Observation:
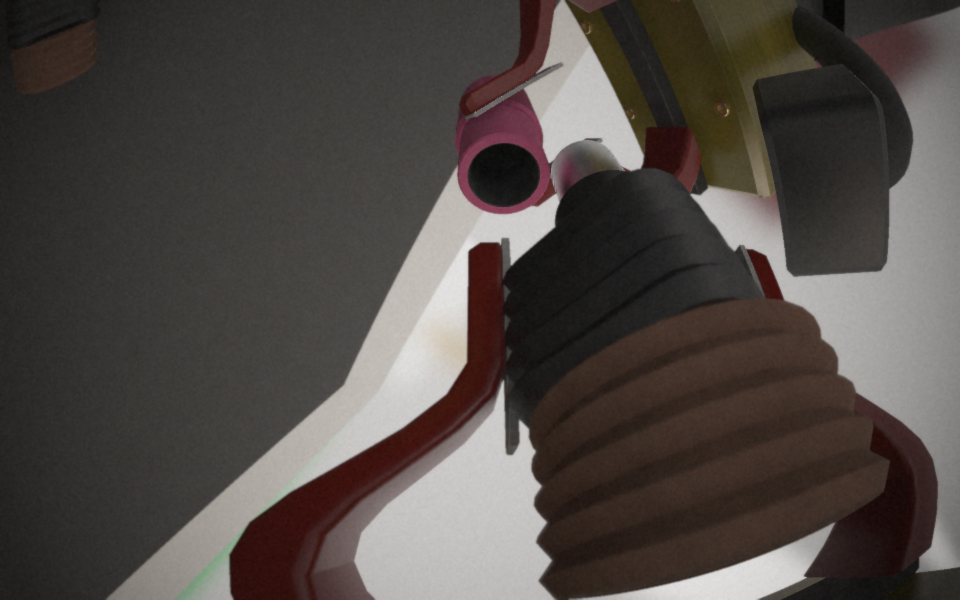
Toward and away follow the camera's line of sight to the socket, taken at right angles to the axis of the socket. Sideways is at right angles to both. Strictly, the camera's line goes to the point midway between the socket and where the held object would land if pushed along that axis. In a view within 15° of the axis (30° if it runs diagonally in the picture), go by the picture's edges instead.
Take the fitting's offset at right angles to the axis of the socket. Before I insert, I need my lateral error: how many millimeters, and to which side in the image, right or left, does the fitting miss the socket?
17 mm, right
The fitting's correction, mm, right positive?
-17 mm
